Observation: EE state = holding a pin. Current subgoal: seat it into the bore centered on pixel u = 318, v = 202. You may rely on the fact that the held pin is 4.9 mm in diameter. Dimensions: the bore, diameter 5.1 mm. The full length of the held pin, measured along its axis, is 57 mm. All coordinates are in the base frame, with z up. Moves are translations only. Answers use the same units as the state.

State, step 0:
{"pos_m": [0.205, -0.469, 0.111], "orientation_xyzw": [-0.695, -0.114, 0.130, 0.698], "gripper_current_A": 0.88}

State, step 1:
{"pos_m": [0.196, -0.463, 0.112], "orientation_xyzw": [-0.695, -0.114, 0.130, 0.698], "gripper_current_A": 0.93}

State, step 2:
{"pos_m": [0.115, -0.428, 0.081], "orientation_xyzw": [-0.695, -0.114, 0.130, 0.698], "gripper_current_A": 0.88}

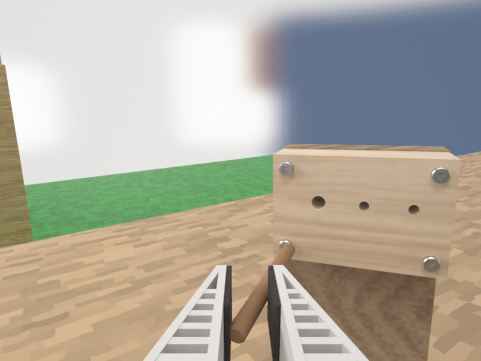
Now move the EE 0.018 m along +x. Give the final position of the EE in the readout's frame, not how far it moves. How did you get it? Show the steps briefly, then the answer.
Now at [0.115, -0.428, 0.081]
Move by [0.018, 0.000, 0.000]
x: 0.115 + 0.018 = 0.133
y: -0.428 + 0.000 = -0.428
z: 0.081 + 0.000 = 0.081
=> [0.133, -0.428, 0.081]
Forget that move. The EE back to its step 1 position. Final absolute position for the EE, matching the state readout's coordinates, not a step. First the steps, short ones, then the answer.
Now at [0.115, -0.428, 0.081]
Move by [0.081, -0.035, 0.031]
x: 0.115 + 0.081 = 0.196
y: -0.428 - 0.035 = -0.463
z: 0.081 + 0.031 = 0.112
=> [0.196, -0.463, 0.112]
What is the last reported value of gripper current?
0.88 A
